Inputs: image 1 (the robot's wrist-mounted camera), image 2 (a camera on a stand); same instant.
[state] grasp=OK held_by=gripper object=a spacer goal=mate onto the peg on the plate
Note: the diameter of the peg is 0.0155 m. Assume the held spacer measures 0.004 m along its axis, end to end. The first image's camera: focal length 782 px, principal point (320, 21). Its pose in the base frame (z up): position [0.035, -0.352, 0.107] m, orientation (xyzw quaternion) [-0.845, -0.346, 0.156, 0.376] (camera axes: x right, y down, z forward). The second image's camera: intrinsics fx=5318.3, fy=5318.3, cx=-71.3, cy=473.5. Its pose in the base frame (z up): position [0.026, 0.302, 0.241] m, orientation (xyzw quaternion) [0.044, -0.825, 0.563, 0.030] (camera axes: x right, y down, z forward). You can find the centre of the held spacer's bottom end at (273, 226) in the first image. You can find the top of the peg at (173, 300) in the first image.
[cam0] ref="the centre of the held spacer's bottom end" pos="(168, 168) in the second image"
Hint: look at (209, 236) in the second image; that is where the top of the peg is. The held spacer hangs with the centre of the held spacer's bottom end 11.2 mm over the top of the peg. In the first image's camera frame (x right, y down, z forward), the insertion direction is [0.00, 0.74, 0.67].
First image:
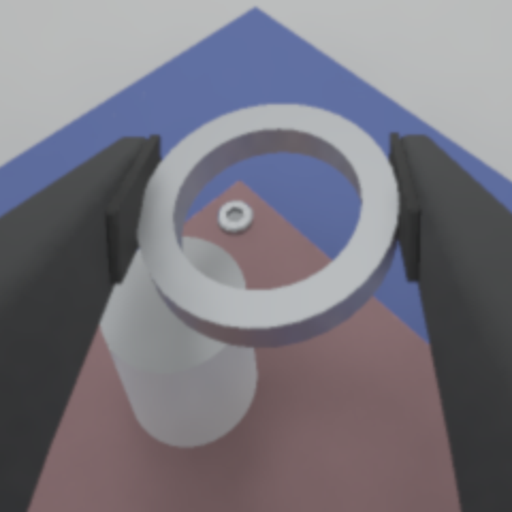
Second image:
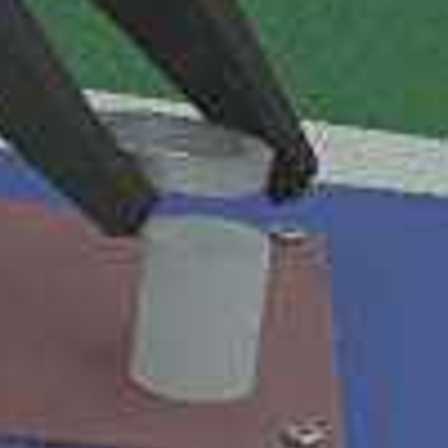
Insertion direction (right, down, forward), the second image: [-0.10, 0.93, 0.36]
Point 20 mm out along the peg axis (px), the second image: (228, 85)
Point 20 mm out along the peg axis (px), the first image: (144, 187)
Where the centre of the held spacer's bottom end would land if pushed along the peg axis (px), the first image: (277, 284)
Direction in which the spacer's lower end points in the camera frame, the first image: [0.09, 0.74, 0.67]
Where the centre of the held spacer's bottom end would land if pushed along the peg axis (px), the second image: (157, 254)
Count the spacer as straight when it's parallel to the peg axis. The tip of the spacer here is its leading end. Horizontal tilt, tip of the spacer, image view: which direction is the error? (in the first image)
Right
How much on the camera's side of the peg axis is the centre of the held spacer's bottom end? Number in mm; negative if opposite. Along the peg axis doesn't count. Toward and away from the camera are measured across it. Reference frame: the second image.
+9.3
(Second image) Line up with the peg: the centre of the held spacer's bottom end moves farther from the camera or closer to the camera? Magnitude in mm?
Farther, 9.3 mm
